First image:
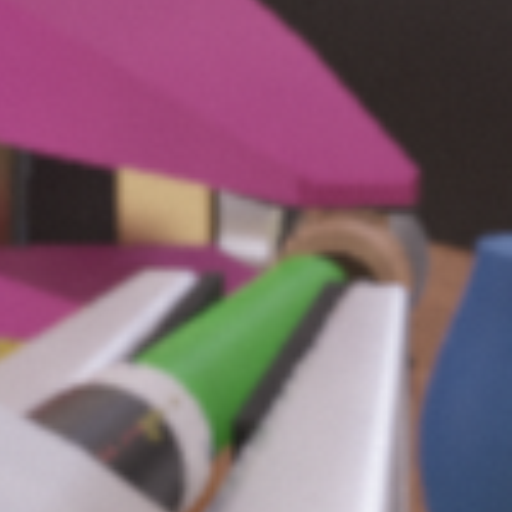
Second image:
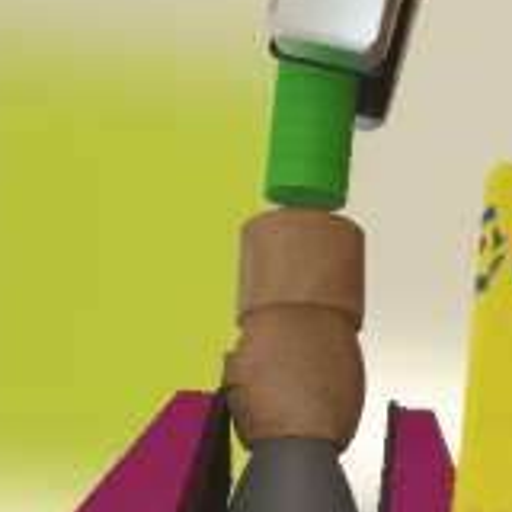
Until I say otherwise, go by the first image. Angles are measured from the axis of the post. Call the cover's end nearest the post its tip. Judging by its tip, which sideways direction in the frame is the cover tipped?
Right

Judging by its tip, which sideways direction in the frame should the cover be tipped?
Left

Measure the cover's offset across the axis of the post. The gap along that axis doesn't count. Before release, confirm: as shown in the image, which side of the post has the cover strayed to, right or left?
Right

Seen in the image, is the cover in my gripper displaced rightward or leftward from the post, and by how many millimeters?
Rightward, 1.8 mm

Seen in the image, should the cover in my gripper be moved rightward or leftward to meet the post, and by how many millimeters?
Leftward, 1.8 mm

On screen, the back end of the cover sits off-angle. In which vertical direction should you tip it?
Up
